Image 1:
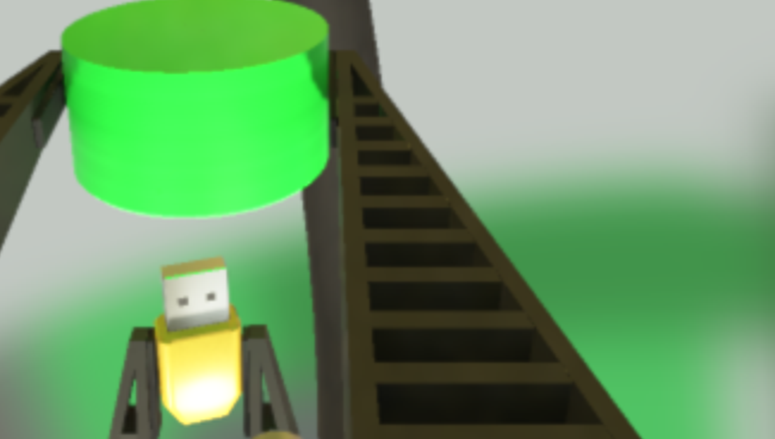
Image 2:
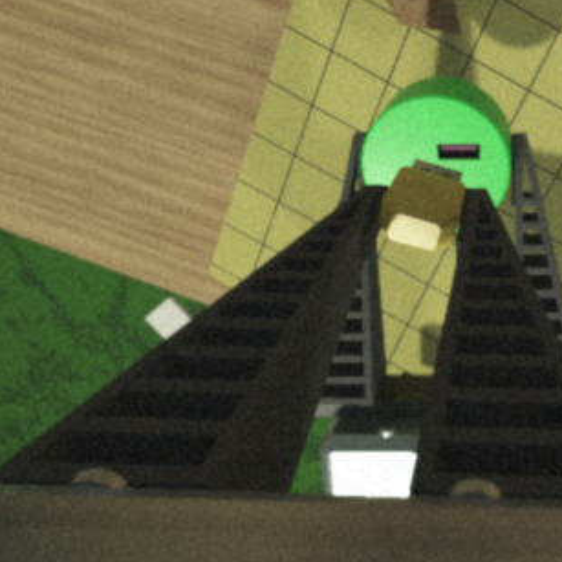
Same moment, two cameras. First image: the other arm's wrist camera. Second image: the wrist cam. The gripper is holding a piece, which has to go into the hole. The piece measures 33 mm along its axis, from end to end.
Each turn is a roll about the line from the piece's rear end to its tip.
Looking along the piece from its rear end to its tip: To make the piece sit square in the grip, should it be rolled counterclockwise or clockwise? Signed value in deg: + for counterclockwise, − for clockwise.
15
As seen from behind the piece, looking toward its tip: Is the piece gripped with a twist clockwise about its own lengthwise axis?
Yes
